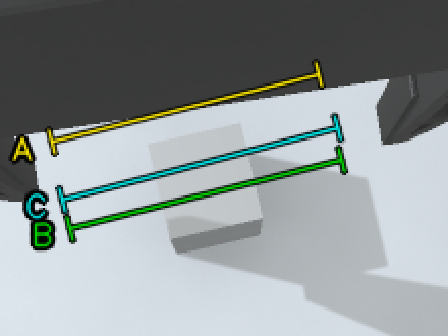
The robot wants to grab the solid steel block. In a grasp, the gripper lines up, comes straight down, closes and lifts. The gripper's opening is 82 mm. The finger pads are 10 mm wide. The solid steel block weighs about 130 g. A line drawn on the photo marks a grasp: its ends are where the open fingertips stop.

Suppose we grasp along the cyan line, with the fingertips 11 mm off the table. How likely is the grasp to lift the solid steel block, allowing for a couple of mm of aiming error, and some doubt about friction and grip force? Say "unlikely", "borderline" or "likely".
likely
